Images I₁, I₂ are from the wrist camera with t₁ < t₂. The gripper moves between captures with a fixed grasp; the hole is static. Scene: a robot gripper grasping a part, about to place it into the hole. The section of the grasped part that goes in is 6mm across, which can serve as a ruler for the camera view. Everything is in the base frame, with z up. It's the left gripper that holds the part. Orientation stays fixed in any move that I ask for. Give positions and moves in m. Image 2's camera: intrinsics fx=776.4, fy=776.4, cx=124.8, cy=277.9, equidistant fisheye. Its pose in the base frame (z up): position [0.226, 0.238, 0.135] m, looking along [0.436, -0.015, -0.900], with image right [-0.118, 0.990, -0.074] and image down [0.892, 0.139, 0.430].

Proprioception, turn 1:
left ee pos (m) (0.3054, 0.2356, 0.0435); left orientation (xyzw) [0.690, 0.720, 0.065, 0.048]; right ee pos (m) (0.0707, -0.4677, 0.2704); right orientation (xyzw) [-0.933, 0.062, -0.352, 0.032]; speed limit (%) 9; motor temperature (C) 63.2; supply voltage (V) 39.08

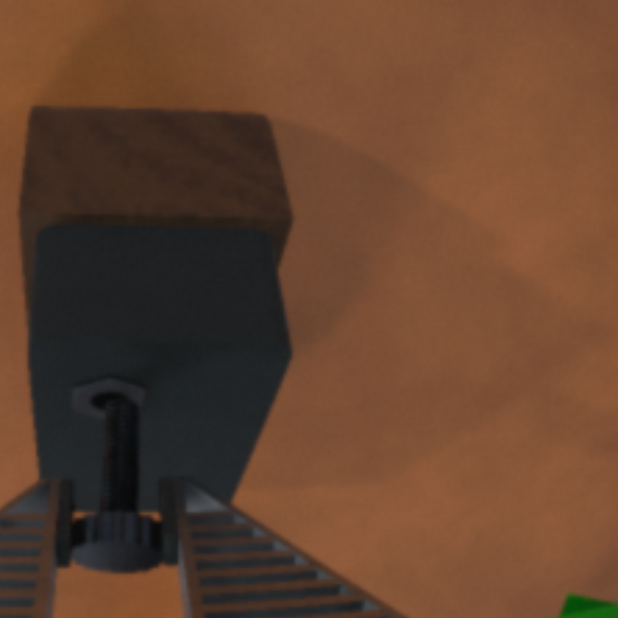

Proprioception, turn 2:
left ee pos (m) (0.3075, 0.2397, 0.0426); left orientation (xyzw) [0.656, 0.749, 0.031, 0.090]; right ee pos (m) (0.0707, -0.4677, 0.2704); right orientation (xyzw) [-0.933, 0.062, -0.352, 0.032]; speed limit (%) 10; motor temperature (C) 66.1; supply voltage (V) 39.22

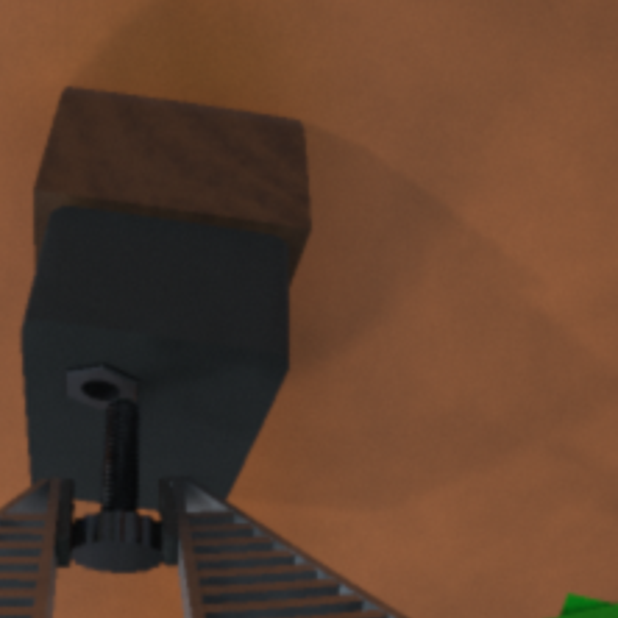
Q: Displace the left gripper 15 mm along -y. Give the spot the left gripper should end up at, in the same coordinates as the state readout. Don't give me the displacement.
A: (0.3075, 0.2247, 0.0426)
